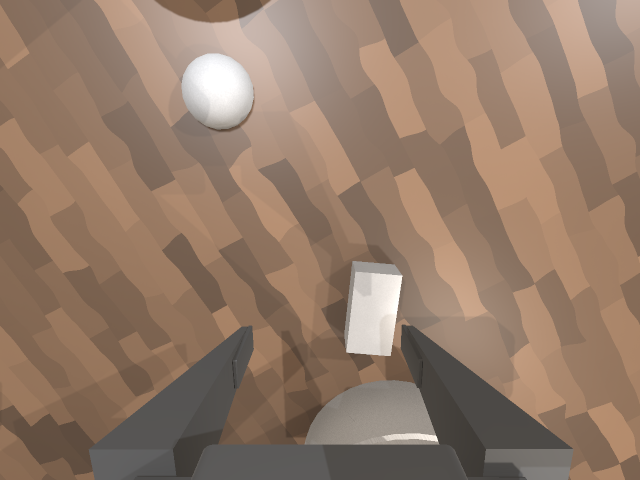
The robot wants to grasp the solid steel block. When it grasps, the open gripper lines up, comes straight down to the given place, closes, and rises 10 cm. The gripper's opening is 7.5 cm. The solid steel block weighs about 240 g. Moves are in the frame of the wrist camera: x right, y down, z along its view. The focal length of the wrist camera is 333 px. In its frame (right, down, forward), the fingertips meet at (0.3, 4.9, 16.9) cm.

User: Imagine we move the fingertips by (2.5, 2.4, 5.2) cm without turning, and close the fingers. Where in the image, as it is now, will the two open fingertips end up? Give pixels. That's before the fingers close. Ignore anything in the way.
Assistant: (306, 350) and (420, 350)

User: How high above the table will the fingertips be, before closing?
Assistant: 0.6 cm

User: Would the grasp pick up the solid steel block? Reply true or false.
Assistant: false

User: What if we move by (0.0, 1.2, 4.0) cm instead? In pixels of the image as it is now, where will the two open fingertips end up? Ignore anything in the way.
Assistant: (266, 338) and (385, 337)

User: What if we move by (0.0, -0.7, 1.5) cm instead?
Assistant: (258, 317) and (394, 316)

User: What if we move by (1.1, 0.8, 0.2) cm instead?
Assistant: (276, 352) and (422, 351)

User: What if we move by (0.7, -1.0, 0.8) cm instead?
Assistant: (268, 313) and (409, 312)

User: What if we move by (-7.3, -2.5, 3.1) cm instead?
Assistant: (142, 281) and (266, 280)

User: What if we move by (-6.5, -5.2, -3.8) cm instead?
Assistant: (71, 233) and (259, 231)

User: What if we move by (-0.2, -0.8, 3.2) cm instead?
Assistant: (261, 308) and (385, 307)

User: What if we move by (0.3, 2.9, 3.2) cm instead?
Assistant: (269, 369) and (393, 368)
